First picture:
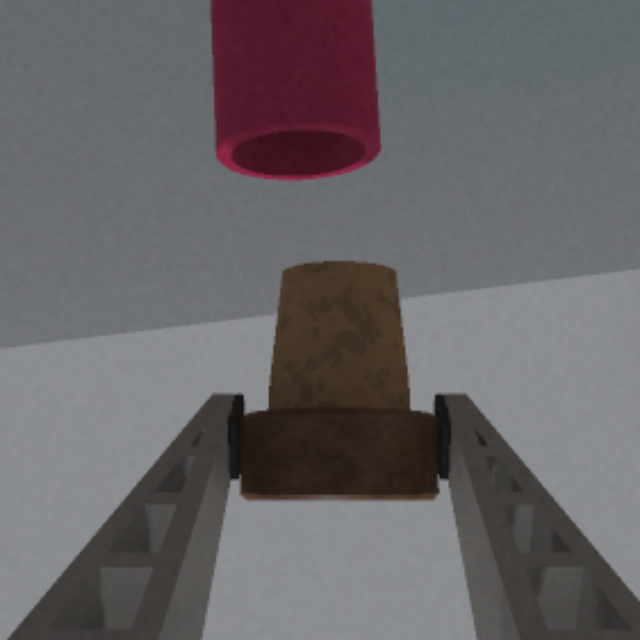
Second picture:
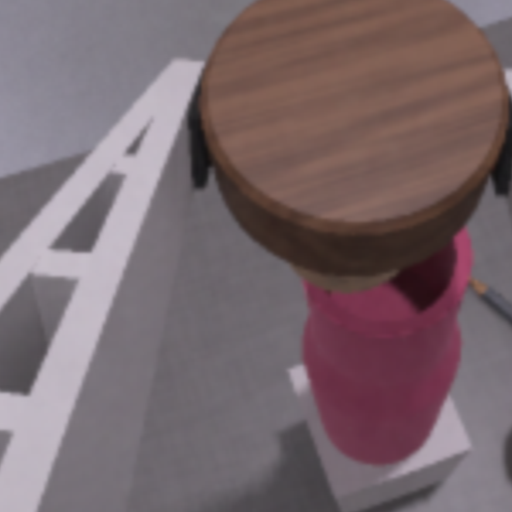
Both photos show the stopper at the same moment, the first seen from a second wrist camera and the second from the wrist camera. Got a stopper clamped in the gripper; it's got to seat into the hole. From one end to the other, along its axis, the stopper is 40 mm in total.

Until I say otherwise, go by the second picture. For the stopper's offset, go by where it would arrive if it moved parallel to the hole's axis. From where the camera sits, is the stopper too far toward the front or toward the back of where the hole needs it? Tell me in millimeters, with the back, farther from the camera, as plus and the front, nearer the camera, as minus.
-5.5 mm
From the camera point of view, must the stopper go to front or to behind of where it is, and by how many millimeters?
To behind, 5.5 mm
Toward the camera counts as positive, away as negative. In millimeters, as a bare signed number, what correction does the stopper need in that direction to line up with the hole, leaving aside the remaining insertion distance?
-5.5
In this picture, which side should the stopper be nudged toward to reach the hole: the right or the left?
It should be nudged toward the right.
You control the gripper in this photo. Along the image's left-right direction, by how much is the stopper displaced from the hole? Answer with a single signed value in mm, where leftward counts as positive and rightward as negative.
+6.5 mm
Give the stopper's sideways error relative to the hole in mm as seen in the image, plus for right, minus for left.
-6.5 mm
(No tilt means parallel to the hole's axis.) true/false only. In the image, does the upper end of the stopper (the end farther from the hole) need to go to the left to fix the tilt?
true
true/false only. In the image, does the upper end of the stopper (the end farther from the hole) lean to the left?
false
